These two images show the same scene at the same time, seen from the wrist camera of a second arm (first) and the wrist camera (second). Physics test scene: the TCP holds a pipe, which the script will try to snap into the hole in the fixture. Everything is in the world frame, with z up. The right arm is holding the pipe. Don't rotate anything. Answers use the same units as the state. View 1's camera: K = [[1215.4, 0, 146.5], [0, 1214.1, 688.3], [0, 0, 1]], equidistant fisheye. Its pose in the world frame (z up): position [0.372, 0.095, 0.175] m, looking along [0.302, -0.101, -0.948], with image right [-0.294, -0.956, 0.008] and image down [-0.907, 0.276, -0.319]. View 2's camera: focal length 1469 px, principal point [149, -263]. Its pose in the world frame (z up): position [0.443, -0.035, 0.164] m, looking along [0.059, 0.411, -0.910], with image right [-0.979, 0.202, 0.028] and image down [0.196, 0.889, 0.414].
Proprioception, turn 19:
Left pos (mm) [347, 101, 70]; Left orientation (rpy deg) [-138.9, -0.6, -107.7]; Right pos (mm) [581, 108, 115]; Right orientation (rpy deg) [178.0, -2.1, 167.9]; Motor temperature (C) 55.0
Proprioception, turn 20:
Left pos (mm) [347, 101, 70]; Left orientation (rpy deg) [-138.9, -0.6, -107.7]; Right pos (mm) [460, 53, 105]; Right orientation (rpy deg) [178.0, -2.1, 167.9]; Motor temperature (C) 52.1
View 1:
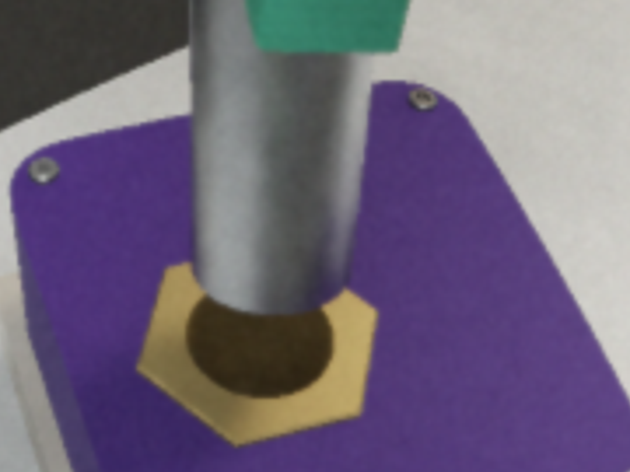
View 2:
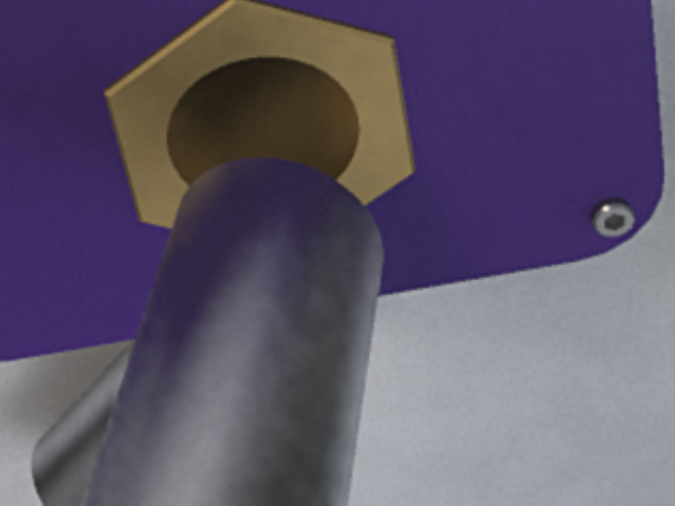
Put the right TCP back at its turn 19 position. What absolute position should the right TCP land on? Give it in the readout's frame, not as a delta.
[581, 108, 115]
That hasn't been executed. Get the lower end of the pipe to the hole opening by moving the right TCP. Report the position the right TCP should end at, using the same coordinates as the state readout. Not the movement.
[460, 53, 91]
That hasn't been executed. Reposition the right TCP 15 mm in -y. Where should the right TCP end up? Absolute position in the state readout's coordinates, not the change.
[460, 38, 105]
